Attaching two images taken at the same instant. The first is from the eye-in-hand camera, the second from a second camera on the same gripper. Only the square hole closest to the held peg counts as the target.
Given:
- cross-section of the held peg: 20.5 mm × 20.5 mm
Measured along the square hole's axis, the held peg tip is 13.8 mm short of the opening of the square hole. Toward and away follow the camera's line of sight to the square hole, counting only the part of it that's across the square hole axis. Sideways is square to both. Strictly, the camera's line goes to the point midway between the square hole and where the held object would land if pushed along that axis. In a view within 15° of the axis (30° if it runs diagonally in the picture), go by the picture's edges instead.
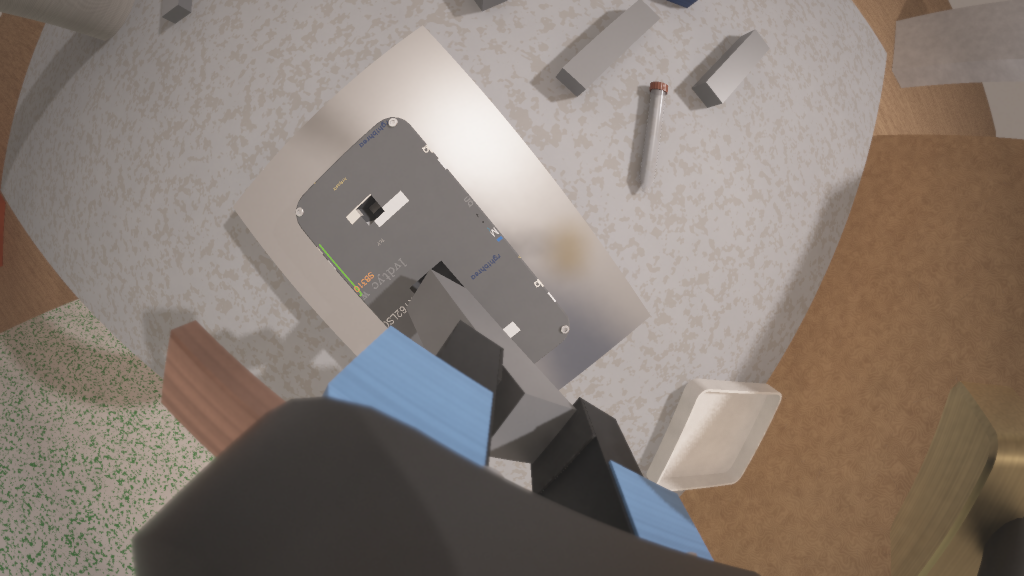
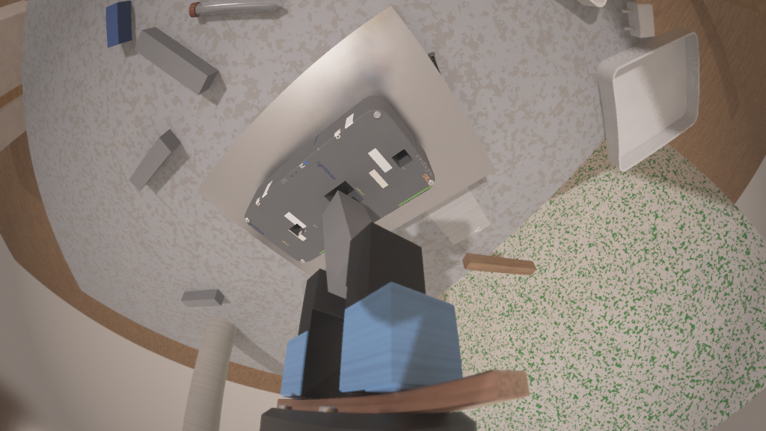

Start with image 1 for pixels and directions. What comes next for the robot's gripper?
Tilt the held peg's tail end 21° left and 2° towards the camera, pivoting on its tip. Turn it 16° clockwise, as seen from its tail end. Then slide it straight in.
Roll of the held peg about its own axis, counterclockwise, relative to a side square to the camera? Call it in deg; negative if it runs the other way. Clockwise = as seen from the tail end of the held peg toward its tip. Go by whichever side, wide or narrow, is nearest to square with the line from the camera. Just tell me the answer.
27
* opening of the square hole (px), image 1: [439, 290]
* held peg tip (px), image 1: [436, 298]
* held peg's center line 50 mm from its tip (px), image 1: [476, 357]
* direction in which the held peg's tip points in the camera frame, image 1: [-0.45, -0.37, 0.81]
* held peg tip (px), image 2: [342, 209]
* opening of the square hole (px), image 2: [343, 197]
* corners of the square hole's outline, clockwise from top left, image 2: [323, 196], [345, 180], [364, 199], [342, 213]
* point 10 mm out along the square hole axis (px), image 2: [343, 206]
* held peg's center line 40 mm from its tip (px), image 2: [349, 233]
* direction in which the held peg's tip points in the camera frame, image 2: [-0.24, -0.35, 0.91]
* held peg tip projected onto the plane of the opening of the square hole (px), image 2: [343, 197]
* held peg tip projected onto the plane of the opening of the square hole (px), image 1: [439, 290]
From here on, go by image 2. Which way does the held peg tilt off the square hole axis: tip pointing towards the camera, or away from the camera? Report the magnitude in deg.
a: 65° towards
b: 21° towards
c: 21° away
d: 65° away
c
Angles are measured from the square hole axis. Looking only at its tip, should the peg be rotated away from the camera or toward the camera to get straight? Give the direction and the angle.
Toward the camera, 21°
